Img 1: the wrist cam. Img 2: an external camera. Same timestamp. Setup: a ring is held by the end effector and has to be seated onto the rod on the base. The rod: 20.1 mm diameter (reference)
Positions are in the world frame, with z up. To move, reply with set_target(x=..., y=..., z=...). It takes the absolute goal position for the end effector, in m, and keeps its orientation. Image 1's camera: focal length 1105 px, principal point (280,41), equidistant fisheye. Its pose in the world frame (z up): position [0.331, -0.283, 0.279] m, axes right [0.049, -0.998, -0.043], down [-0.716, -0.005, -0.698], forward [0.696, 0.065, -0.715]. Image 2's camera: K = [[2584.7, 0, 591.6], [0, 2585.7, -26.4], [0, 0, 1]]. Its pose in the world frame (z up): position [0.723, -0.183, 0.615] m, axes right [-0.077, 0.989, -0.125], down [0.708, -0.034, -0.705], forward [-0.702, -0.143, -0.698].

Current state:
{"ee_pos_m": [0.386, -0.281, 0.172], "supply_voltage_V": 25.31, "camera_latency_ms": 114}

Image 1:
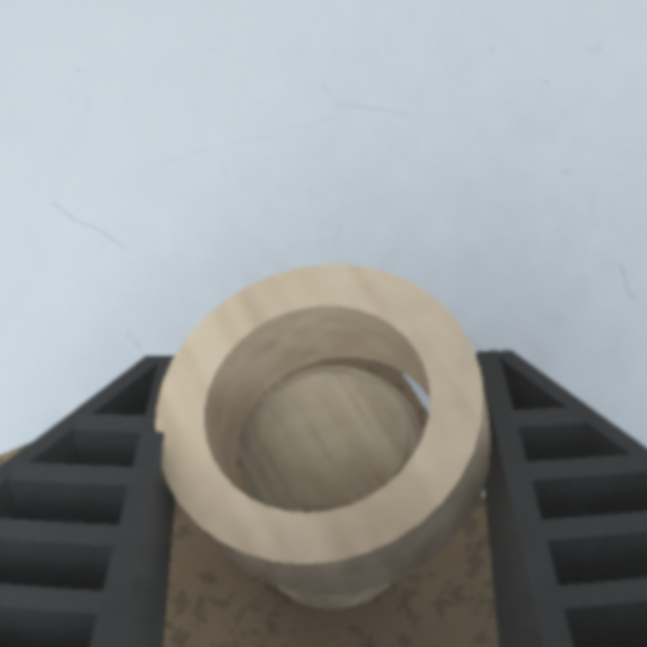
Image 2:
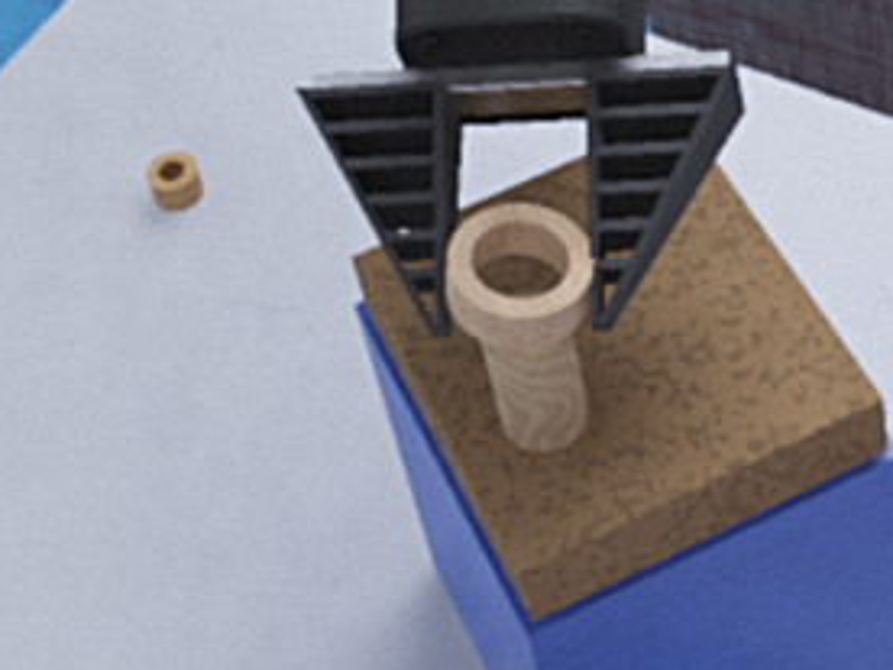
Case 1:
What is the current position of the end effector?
[0.386, -0.281, 0.172]
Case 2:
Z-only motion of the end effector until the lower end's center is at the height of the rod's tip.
set_target(x=0.386, y=-0.281, z=0.167)
